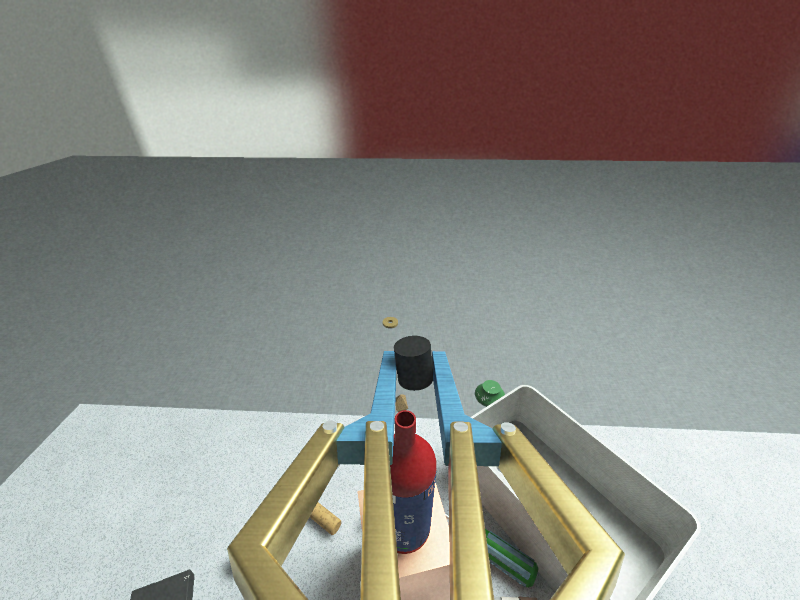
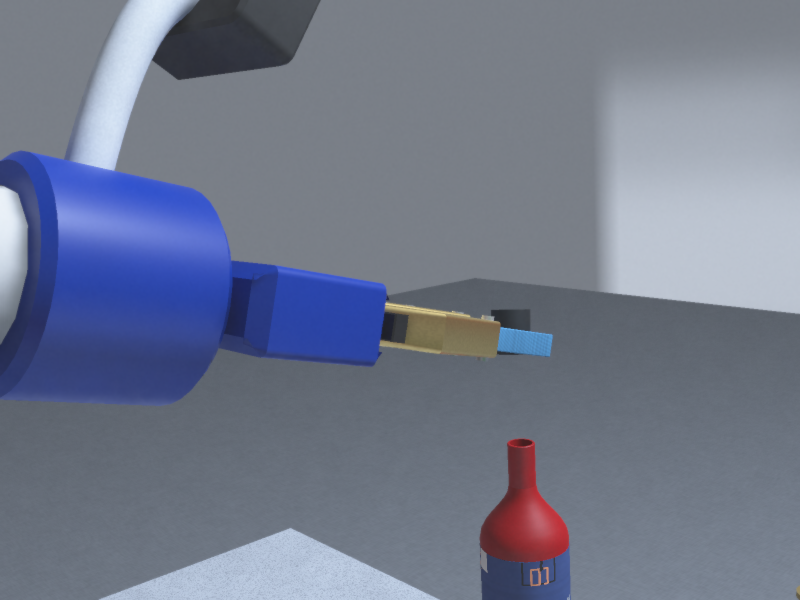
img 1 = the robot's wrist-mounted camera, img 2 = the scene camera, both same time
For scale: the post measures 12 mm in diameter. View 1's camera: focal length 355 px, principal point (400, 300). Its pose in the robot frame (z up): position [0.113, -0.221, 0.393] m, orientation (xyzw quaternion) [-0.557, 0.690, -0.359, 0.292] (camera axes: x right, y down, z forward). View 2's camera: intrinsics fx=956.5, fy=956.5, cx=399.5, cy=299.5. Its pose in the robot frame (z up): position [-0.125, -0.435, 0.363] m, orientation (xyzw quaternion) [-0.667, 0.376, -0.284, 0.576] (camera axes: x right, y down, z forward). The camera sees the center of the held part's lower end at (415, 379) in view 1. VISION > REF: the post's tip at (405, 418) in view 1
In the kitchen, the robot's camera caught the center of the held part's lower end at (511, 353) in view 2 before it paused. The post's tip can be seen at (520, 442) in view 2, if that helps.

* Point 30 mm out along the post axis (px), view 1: (405, 381)
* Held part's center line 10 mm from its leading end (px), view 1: (413, 361)
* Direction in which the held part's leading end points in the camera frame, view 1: [0.11, 0.89, 0.44]
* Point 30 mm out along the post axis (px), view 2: (518, 376)
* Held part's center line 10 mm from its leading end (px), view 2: (510, 330)
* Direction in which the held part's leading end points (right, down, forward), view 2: [0.01, 1.00, -0.01]
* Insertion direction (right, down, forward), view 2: [0.05, 0.98, 0.17]
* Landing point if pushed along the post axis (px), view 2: (514, 450)
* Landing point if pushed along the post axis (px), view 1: (414, 434)
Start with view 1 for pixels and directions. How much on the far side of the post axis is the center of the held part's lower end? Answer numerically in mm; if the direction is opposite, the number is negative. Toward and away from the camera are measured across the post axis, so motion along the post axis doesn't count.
-9.7
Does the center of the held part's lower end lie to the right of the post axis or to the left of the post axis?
Right
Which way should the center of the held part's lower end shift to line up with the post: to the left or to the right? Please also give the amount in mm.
4.9 mm left
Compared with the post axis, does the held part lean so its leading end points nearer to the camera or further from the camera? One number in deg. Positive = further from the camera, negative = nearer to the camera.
-9
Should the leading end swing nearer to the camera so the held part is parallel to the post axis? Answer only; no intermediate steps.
No
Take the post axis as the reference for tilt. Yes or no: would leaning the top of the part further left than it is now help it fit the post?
no
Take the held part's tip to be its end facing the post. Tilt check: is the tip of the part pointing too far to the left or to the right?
right
